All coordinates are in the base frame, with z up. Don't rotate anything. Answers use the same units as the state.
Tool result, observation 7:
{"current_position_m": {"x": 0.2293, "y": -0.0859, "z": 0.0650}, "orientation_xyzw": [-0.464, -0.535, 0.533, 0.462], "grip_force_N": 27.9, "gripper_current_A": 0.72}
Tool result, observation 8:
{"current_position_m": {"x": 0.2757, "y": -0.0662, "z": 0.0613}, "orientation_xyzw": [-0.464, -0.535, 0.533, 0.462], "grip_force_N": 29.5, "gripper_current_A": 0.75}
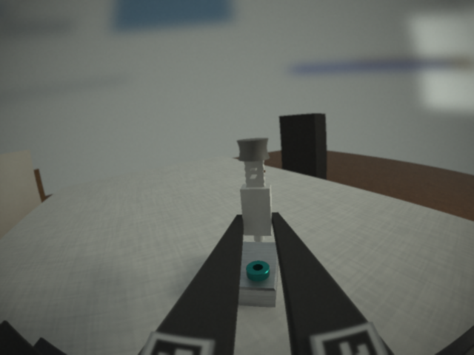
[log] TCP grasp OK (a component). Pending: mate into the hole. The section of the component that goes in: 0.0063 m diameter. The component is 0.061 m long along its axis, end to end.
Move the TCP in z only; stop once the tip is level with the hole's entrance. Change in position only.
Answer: {"x": 0.0000, "y": 0.0000, "z": -0.0226}
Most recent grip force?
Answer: 29.5 N
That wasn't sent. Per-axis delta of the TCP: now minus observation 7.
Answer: {"x": 0.0464, "y": 0.0197, "z": -0.0037}
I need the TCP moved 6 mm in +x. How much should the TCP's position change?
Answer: {"x": 0.0060, "y": 0.0000, "z": 0.0000}
